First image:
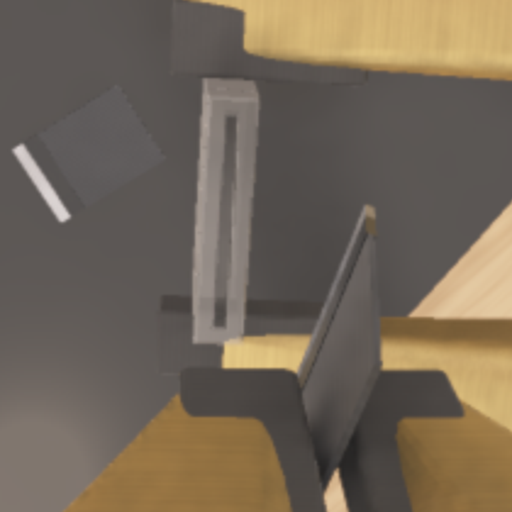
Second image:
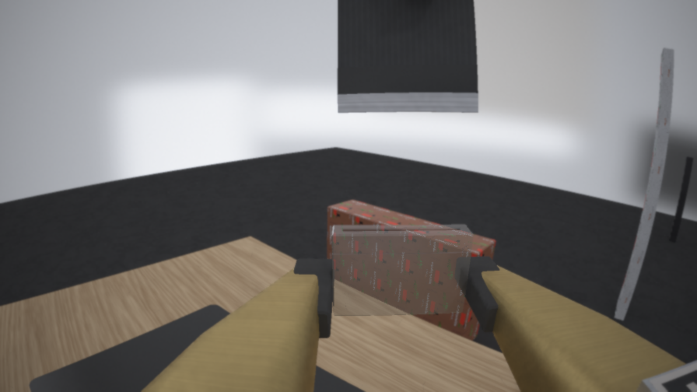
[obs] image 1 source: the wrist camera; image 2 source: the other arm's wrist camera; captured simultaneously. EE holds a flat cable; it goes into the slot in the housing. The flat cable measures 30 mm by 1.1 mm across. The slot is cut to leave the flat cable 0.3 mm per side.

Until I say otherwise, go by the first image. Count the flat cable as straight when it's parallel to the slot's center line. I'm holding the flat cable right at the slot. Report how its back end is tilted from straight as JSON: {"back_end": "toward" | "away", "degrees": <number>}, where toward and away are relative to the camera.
{"back_end": "toward", "degrees": 2}
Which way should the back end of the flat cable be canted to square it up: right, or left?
It should be canted right.
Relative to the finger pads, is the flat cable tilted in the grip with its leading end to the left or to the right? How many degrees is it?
right, 8 degrees
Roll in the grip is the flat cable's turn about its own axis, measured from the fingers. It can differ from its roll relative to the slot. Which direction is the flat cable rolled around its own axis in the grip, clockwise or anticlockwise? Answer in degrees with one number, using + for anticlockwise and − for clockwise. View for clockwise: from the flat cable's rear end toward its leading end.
-17
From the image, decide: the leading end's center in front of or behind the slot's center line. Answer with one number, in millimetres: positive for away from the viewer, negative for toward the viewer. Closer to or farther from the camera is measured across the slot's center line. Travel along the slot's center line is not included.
+4.2
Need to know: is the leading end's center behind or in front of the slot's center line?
behind
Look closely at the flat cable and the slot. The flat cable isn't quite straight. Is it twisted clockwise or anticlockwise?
clockwise
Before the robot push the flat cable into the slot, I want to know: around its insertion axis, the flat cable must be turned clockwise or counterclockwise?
Counterclockwise
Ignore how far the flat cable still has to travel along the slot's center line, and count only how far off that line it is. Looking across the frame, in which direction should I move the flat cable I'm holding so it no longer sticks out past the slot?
To the left.
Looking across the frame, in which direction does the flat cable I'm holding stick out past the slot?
To the right.
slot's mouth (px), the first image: (226, 225)
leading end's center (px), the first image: (321, 324)
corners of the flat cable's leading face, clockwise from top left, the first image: (364, 205), (373, 209), (281, 432), (272, 429)
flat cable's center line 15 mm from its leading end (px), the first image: (318, 380)
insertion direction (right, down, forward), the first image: [-0.01, -0.25, 0.97]
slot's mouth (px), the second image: (402, 229)
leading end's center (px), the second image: (406, 111)
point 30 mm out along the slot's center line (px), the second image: (407, 109)
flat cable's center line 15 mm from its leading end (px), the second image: (405, 42)
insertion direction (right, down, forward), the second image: [0.00, 0.96, 0.28]
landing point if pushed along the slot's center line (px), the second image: (401, 244)
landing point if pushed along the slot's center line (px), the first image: (296, 240)
